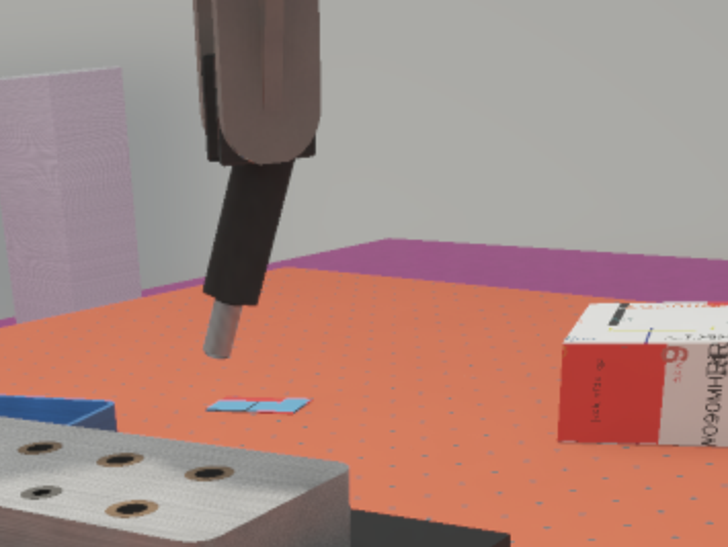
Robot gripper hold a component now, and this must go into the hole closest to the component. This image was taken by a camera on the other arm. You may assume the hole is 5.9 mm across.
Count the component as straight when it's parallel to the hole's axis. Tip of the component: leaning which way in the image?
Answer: Left
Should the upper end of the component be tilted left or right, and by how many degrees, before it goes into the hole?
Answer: Left, 18 degrees
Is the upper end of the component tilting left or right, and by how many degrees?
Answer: Right, 18 degrees
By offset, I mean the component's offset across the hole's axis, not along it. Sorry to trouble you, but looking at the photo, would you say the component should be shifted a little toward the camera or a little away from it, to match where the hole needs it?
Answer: toward
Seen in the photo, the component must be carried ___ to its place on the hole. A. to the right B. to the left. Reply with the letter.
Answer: B
